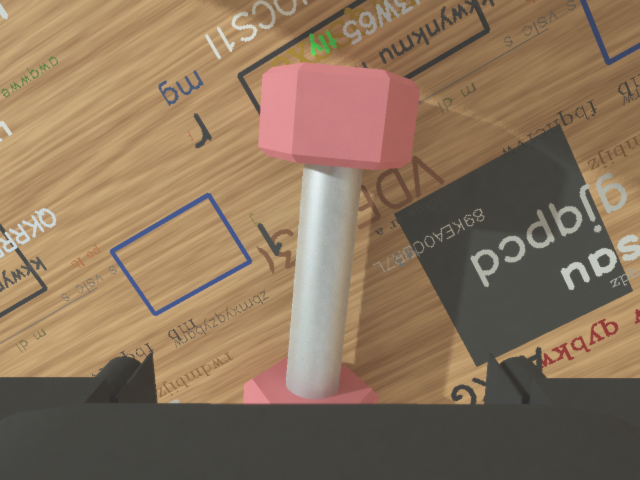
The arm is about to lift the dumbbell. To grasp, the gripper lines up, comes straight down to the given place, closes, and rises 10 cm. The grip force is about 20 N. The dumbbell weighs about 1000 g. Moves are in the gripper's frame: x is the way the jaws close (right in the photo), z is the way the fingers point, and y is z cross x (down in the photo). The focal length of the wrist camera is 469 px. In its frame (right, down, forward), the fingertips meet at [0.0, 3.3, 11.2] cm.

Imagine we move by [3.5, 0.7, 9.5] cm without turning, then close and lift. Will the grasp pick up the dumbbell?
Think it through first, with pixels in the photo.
Open fingertips: [313, 281] and [493, 281]
Their height above the table: 2.1 cm
Way in: a finger hits the dumbbell at [312, 310].
Answer: No.
